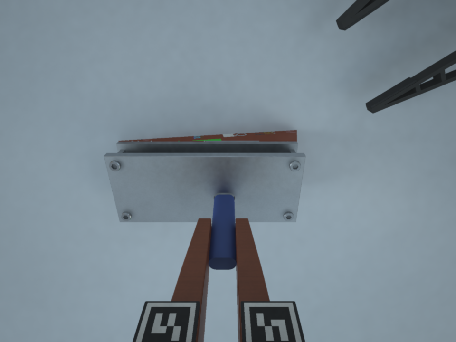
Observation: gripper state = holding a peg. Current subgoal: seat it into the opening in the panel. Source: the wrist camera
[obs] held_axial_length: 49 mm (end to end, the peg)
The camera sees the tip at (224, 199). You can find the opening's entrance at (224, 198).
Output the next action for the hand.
It's lined up and straight, so guide it straight in.
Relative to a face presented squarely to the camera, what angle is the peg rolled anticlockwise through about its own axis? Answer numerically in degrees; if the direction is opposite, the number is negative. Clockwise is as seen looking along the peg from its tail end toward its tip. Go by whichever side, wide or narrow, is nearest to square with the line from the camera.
2
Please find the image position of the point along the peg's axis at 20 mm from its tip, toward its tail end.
(223, 220)
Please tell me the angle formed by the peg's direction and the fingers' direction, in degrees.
0
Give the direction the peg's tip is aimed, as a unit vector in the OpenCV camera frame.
[0.00, -0.47, 0.89]
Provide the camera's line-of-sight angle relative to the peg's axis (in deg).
33
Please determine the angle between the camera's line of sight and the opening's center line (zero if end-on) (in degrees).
33
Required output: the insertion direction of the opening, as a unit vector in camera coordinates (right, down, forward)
[0.00, -0.47, 0.89]
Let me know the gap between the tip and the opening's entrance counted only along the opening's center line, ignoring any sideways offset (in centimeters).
0.13
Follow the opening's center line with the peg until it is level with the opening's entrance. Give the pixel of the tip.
(224, 198)
